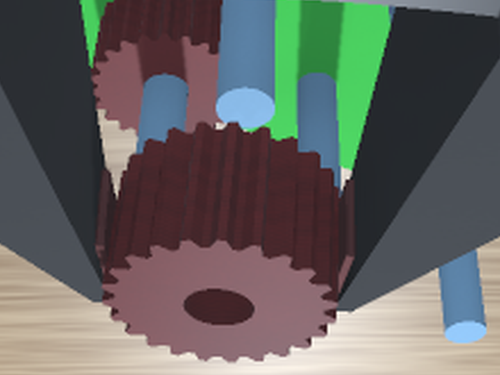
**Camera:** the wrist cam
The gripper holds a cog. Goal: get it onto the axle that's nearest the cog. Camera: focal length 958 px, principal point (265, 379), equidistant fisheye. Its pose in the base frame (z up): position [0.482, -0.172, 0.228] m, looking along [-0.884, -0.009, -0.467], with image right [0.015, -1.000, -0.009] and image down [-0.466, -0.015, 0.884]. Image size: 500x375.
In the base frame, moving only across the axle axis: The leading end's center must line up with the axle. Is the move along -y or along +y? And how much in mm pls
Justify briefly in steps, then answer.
Move right ≈ 1.8 mm, along [-0.03, -1.00, 0.00]
Move farther from the camera ≈ 0.0 mm, along [-1.00, 0.03, 0.00]
y: 1.8 × -1.0 + 0.0 × 0.03 = -1.8 mm
=> 1.8 mm -y

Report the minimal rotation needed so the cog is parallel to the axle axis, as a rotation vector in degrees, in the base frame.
[3, 1, 0]

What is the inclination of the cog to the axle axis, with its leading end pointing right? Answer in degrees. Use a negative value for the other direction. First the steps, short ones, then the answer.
Leading end at (230, 194)
10 mm back along its center line: (224, 254)
If it were straight, that would be at (227, 253)
The difference has a component of 3.7 px left
At about 7.63 px/mm, that's 3.7 / 7.63 = 0.5 mm
Its rear end leans asin(0.5 / 10) = 3° that way, so its leading end points right
=> 3

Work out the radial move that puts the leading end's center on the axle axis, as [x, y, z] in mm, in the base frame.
[-0.1, -1.8, 0.0]

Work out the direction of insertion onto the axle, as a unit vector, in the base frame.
[0.00, 0.00, -1.00]

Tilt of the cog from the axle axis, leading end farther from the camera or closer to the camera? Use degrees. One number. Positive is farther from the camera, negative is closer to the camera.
-1

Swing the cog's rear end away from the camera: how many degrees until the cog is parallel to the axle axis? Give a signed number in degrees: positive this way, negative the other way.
-1
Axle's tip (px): (245, 108)
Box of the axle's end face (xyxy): [216, 88, 274, 128]
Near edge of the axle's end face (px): (246, 88)
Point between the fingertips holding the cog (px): (223, 273)
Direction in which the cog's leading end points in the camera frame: [0.06, -0.89, 0.45]
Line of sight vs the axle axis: 46 degrees
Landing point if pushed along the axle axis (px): (233, 108)
